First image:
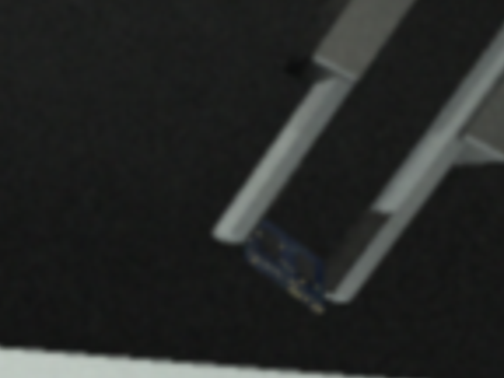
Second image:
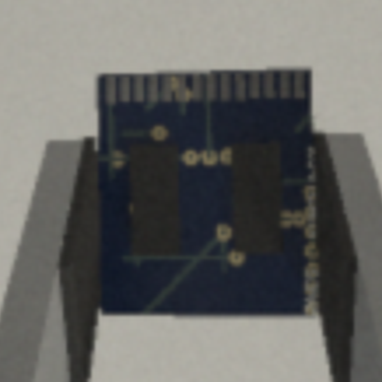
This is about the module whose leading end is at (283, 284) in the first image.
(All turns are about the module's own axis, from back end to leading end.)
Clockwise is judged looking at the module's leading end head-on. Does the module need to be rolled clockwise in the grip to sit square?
no
